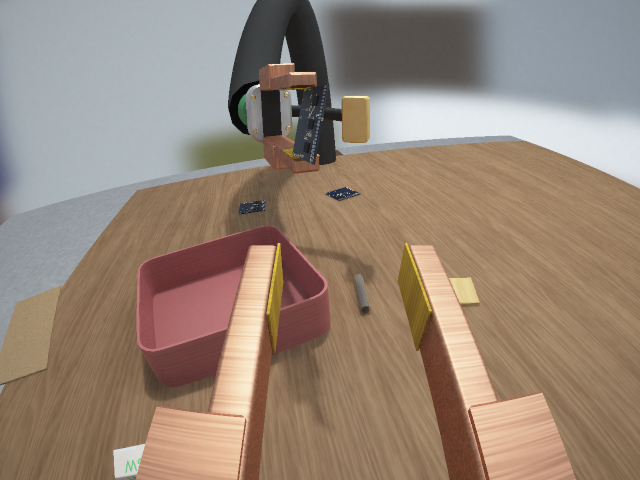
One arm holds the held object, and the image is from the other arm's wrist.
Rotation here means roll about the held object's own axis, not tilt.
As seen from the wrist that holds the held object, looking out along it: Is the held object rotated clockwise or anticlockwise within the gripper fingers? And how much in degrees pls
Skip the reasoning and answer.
anticlockwise, 14 degrees
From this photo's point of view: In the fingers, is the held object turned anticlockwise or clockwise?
clockwise
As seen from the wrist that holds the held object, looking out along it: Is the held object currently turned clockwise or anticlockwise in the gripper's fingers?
anticlockwise
